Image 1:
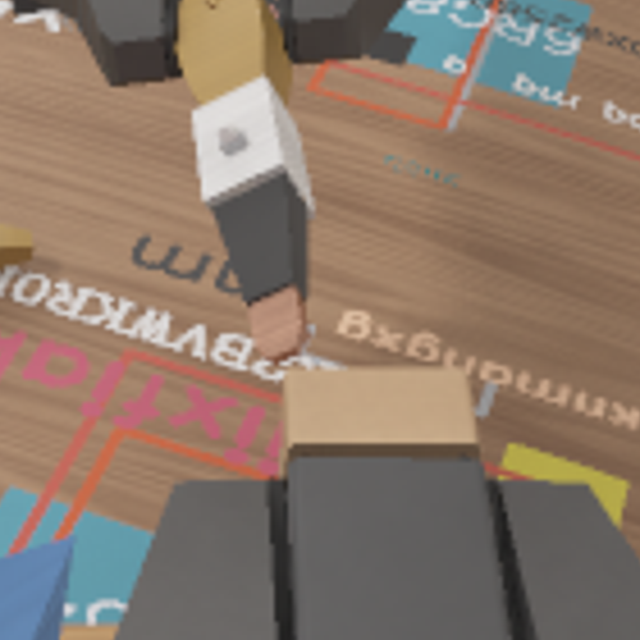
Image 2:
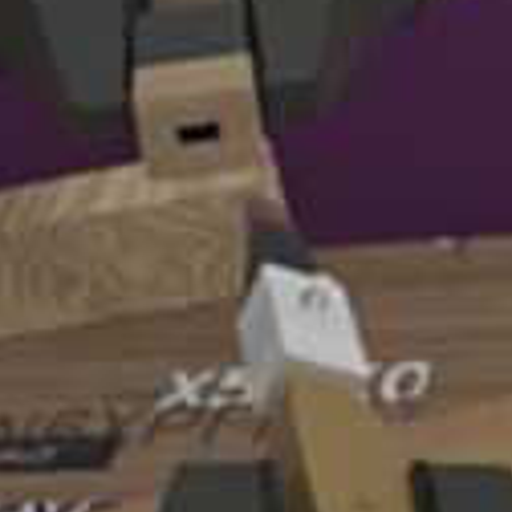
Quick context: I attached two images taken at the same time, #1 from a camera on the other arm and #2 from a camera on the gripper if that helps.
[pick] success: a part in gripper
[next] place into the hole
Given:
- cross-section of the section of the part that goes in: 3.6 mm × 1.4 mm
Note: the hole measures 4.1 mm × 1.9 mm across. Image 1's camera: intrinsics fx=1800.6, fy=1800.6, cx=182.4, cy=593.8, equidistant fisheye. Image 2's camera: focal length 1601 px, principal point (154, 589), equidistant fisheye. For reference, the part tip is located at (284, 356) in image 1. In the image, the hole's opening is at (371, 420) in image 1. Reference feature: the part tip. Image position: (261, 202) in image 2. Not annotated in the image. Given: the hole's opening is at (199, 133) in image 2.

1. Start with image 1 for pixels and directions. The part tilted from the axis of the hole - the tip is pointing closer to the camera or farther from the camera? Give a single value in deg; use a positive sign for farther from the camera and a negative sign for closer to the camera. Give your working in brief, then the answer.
Tip at (284, 356)
30 mm back along its center line: (245, 123)
If it were straight, that would be at (269, 115)
The difference has a component of 5.3 px farther from the camera
At about 10.55 px/mm, that's 5.3 / 10.55 = 0.5 mm
Its rear end leans asin(0.5 / 30) = 1° that way, so its tip points closer to the camera
Answer: -1
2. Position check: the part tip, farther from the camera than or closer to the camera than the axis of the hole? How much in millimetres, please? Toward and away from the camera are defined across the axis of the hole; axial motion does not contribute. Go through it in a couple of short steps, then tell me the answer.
Image 1: tip at (284, 356), hole at (371, 420)
Image 2: tip at (261, 202), hole at (199, 133)
Let g be the gap along the axis, d the offset away from image 1's camera, and s the offset to the right in image 1
s ≈ -5.2 mm
In image 1 it looks 4.8 mm out along the axis: 0.67 g - 0.74 d - 0.03 s = 4.8
In image 2 it looks 6.4 mm out along the axis: 0.41 g + 0.91 d - 0.02 s = 6.4
Solving: g = 9.7 mm, d = 2.5 mm
Answer: Farther, 2.5 mm
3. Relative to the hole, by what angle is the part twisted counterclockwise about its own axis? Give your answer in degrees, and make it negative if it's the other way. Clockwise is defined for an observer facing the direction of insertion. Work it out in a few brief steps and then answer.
Across its tip, its midline runs from (272, 362) to (297, 351)
Matched to the hole, that would run from (270, 357) to (298, 356)
So it's rolled about 28° clockwise
Answer: -28
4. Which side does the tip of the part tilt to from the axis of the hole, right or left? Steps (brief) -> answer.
Tip at (284, 356)
30 mm back along its center line: (245, 123)
If it were straight, that would be at (269, 115)
The difference has a component of 25.0 px left
At about 12.62 px/mm, that's 25.0 / 12.62 = 2.0 mm
Its rear end leans asin(2.0 / 30) = 4° that way, so its tip points right
Answer: Right
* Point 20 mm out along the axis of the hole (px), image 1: (350, 229)
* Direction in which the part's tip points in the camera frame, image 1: [0.06, 0.72, -0.69]
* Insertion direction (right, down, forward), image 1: [0.00, 0.74, -0.68]
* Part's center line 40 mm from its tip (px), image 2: (333, 474)
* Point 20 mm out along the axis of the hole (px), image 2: (204, 232)
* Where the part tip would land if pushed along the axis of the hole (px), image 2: (256, 156)
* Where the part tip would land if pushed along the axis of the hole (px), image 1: (290, 456)
